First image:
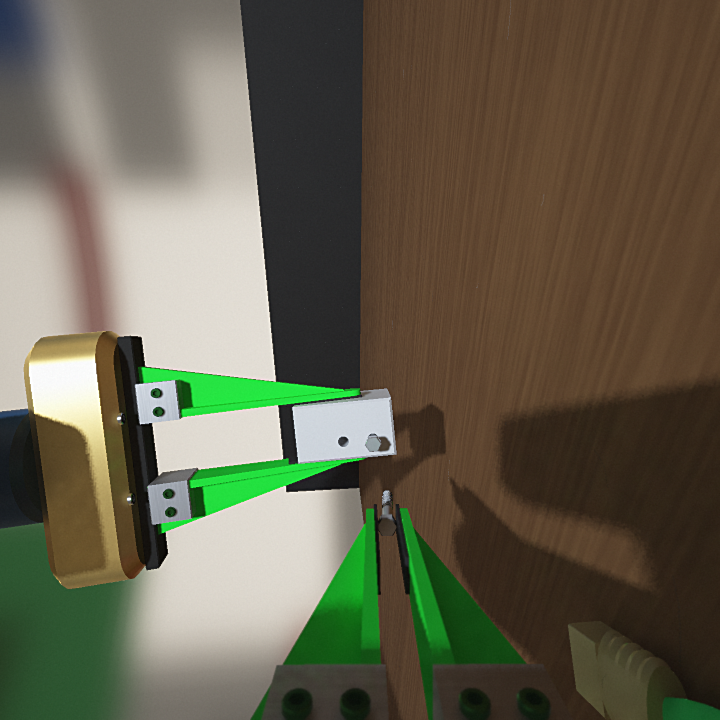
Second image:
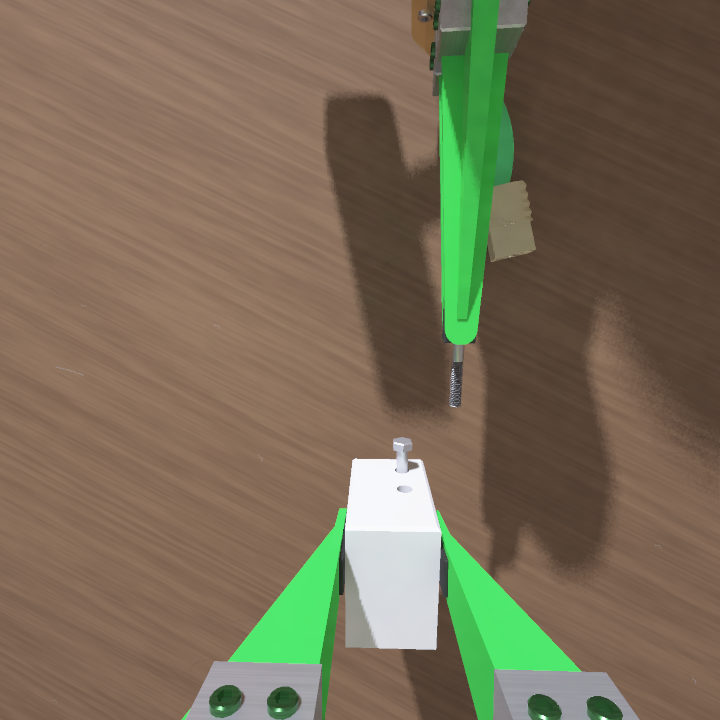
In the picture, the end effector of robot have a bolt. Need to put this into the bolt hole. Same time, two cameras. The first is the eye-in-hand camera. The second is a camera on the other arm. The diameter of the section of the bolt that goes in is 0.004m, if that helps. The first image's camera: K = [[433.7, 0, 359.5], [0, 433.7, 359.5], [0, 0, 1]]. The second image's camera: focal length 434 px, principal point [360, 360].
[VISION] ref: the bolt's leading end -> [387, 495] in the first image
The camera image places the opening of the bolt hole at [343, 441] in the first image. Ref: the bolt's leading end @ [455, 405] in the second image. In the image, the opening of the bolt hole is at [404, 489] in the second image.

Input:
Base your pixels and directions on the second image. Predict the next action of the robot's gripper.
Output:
Swing the bolt's rear end 3° away from the camera, pivoting on its tip. Shift the bolt 15 mm left and 19 mm towards the camera. Then guide it straight in.
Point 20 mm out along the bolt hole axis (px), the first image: [340, 453]
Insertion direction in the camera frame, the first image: [0.02, -0.04, 1.00]
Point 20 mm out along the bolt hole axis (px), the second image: [406, 428]
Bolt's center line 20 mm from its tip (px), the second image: [458, 348]
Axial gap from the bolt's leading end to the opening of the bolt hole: 22 mm
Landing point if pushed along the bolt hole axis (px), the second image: [452, 466]
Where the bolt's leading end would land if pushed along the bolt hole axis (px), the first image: [385, 477]
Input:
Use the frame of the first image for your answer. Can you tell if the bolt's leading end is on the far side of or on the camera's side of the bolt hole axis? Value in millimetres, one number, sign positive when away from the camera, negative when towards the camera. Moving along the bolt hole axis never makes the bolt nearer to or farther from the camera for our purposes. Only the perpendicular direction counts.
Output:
+16
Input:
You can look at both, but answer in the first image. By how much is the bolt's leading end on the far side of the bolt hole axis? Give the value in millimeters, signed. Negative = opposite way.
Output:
+16
